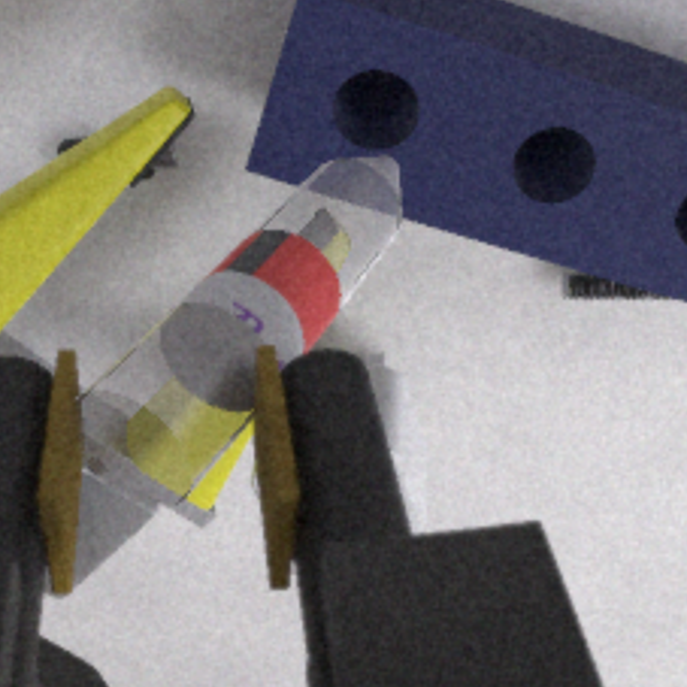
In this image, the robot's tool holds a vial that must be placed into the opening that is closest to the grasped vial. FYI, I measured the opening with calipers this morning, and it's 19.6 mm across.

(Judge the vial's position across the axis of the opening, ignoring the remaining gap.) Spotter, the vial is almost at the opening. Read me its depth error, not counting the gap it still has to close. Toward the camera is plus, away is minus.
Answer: +2.4 mm
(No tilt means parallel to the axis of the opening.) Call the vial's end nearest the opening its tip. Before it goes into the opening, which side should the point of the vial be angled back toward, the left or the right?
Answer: It should be angled back toward the left.
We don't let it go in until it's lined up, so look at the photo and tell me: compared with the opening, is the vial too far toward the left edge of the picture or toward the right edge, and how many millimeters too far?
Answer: Toward the right edge, 2.8 mm
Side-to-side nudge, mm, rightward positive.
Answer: -2.8 mm
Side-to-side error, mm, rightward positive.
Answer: 2.8 mm
